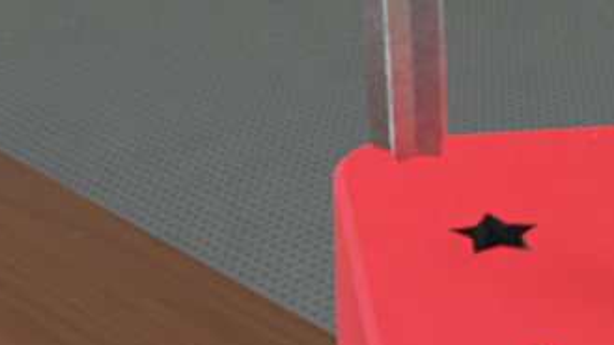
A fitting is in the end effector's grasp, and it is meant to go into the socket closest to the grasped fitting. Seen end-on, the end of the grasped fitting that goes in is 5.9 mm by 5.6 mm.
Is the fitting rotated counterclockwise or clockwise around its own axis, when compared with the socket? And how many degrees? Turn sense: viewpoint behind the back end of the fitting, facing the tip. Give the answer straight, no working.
4° counterclockwise
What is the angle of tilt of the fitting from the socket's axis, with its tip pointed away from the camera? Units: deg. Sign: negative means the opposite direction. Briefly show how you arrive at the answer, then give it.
If it were straight, the fitting would be seen about 66° from end-on
It's seen about 66° from end-on
Its back end leans 66 - 66 = 0°
Final answer: 0
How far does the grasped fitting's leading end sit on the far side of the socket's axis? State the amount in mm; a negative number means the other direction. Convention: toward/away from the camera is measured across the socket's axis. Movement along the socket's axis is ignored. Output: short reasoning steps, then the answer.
Tip at (411, 147), socket at (495, 233)
Gap along the axis ≈ 7.6 mm
Pushed straight in, it lands at (410, 239)
Its miss has a component of 7.0 px towards the camera
Scale that way ≈ 6.05 px/mm
Offset = 7.0 / 6.05 = 1.2 mm
Final answer: -1.2
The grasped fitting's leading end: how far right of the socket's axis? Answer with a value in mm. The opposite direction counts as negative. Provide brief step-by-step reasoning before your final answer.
Tip at (411, 147), socket at (495, 233)
Gap along the axis ≈ 7.6 mm
Pushed straight in, it lands at (410, 239)
Its miss has a component of 84.8 px left
Scale that way ≈ 12.8 px/mm
Offset = 84.8 / 12.8 = 6.6 mm
Final answer: -6.6
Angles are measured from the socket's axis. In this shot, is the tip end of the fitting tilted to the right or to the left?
It's tilted to the right.
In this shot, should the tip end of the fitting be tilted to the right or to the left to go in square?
It should be tilted to the left.
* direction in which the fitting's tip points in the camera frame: [0.08, 0.78, 0.62]
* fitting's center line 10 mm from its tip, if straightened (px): (413, 13)
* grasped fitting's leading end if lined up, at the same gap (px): (500, 142)
